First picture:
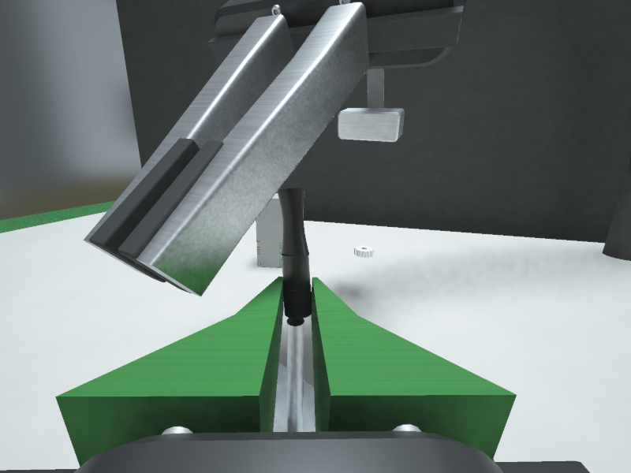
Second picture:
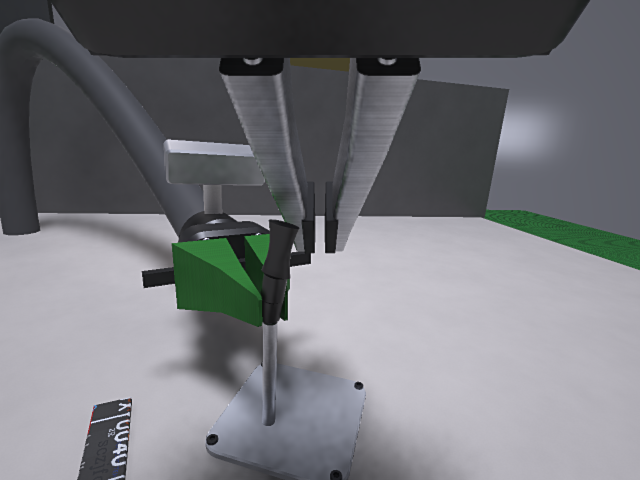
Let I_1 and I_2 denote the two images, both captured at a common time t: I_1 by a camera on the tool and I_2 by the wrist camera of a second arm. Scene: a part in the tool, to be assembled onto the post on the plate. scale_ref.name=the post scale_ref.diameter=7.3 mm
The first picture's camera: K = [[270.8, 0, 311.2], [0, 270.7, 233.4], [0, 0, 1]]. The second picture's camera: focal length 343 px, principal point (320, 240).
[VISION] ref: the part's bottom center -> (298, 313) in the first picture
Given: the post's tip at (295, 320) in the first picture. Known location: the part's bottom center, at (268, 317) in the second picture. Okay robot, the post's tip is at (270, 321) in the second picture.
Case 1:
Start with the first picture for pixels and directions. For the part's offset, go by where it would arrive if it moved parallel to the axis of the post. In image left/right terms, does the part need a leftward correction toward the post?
Yes
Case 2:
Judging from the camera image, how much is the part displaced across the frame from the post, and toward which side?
1 mm toward the right
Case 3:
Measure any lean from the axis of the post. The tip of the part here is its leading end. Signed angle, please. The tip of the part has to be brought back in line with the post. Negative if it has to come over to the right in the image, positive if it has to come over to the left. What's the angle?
4°
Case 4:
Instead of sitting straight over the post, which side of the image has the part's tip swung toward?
Right
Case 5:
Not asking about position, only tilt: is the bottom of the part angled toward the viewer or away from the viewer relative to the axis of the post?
toward
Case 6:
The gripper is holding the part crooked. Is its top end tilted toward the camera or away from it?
away
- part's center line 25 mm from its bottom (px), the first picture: (294, 253)
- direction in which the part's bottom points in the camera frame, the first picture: [0.05, 0.99, 0.12]
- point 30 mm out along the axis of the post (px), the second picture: (271, 266)
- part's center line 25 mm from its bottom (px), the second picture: (275, 273)
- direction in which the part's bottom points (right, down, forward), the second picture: [-0.19, 0.91, 0.38]
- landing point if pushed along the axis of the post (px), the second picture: (268, 322)
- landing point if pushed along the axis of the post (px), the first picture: (298, 320)
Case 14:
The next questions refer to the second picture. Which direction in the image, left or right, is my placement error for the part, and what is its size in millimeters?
Left, 1 mm
